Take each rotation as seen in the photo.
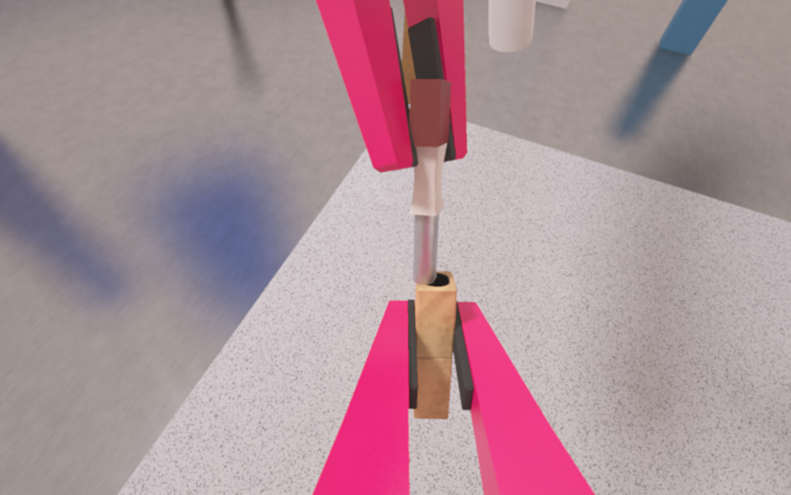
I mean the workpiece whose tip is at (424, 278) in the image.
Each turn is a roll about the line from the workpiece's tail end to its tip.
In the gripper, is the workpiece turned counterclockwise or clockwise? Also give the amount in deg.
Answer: counterclockwise, 25°
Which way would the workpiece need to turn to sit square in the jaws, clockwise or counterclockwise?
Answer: clockwise
